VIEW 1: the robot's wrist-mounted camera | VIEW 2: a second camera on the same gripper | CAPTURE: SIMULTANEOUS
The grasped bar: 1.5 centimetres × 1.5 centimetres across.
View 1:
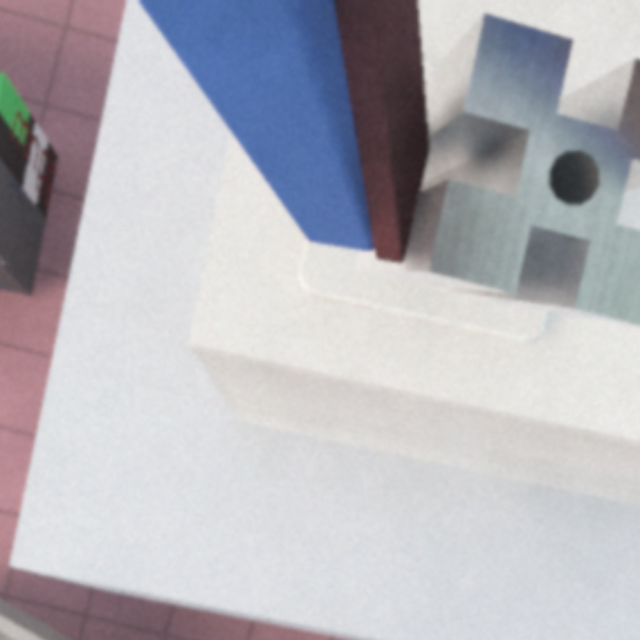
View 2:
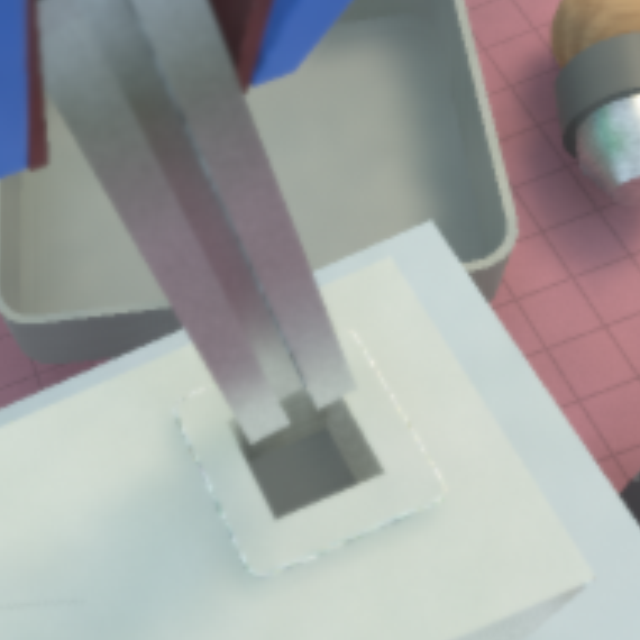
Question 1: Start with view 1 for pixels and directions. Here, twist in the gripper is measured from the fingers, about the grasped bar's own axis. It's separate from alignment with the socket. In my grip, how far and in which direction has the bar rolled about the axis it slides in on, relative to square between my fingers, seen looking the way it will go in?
4° clockwise

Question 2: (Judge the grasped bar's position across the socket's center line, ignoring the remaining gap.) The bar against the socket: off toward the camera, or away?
toward the camera

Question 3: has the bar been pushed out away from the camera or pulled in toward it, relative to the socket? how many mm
pulled in toward the camera, 6 mm

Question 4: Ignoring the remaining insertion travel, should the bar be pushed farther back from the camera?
Yes.

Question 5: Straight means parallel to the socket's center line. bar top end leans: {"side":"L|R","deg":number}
{"side":"R","deg":7}

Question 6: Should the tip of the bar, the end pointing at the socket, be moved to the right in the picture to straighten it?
Yes

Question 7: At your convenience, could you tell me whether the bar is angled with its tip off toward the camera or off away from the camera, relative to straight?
Away

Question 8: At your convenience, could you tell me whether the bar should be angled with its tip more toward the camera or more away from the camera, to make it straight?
Toward
